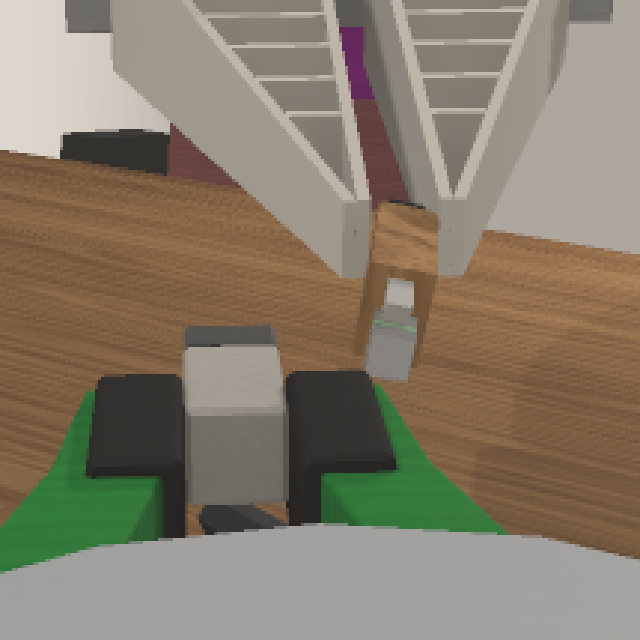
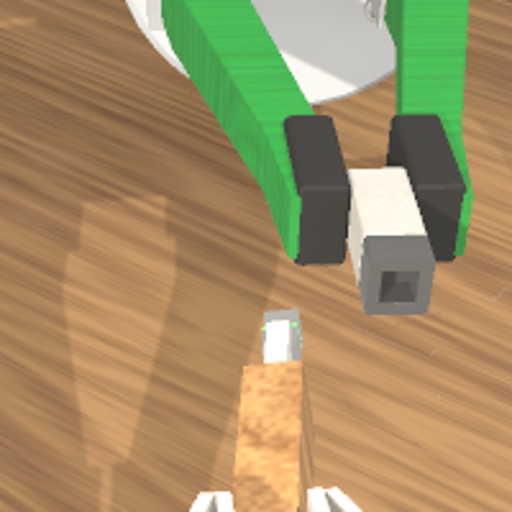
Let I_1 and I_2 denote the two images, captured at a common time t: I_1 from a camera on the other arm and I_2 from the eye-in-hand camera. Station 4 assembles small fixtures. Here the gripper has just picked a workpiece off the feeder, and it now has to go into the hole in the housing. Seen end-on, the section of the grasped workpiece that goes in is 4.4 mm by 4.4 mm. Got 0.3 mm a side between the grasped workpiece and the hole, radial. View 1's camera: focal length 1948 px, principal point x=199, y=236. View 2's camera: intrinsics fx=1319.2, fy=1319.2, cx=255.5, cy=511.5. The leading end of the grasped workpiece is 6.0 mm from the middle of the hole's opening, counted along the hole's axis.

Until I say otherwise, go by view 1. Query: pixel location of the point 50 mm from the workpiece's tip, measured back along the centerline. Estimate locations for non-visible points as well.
x=401, y=237
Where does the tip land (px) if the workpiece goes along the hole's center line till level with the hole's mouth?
x=396, y=375
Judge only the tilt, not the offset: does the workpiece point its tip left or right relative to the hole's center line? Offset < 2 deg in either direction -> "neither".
Left
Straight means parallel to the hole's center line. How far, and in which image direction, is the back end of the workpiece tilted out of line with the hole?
7° to the right
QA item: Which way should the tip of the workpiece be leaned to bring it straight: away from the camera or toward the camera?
The tip should be leaned 2° away from the camera.
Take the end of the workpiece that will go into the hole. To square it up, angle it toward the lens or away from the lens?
Away from the lens
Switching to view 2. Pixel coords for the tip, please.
x=283, y=323
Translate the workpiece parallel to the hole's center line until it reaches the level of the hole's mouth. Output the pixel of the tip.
x=279, y=296
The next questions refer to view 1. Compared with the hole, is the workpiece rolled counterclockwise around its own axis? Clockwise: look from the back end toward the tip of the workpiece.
Yes
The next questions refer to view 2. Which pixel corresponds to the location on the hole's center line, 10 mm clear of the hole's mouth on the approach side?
x=412, y=332
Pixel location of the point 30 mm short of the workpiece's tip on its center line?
x=275, y=481
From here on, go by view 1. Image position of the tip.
x=390, y=356
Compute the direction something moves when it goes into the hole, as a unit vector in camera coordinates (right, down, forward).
[0.01, 0.24, -0.97]
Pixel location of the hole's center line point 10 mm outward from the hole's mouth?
x=227, y=338
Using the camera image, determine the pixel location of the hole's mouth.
x=229, y=369
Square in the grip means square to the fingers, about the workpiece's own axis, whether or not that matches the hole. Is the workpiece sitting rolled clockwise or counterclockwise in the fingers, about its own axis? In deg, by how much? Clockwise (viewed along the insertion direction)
Counterclockwise, 12 deg
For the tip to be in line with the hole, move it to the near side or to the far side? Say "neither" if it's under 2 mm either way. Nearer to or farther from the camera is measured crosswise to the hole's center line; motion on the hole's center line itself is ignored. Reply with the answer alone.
Near side
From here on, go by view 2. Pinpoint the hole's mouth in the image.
x=399, y=287
